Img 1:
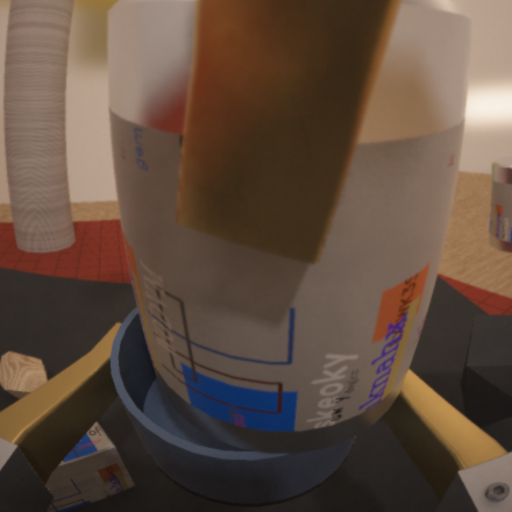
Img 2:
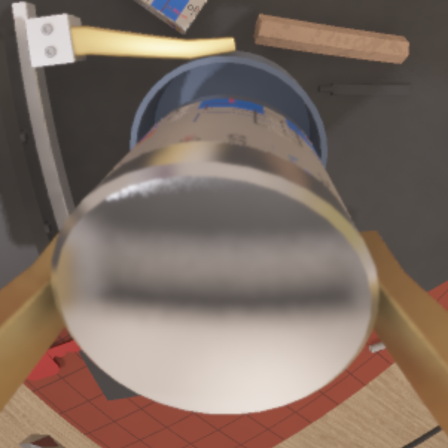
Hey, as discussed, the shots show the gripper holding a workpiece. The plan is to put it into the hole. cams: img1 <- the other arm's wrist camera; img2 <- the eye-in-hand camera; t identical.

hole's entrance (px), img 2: (227, 153)
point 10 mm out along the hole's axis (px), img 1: (240, 321)
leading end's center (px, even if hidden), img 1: (280, 351)
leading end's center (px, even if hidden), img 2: (228, 180)

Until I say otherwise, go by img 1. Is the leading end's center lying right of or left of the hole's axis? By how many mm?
right, 10.1 mm

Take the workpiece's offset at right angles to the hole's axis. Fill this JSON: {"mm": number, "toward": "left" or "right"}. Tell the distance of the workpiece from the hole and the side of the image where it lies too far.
{"mm": 10.1, "toward": "right"}
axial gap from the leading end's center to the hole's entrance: 0.2 mm
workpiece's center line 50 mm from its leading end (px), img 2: (220, 241)
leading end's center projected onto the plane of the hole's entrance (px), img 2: (228, 180)
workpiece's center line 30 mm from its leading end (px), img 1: (283, 264)
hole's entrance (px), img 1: (242, 346)
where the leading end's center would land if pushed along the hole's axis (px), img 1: (280, 352)
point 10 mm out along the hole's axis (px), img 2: (226, 161)

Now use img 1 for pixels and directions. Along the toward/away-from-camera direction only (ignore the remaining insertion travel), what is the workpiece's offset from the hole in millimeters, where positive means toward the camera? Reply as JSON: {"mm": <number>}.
{"mm": 2.2}

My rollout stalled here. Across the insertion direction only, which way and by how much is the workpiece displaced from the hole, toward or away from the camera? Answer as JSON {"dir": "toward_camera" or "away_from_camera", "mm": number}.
{"dir": "toward_camera", "mm": 2.2}
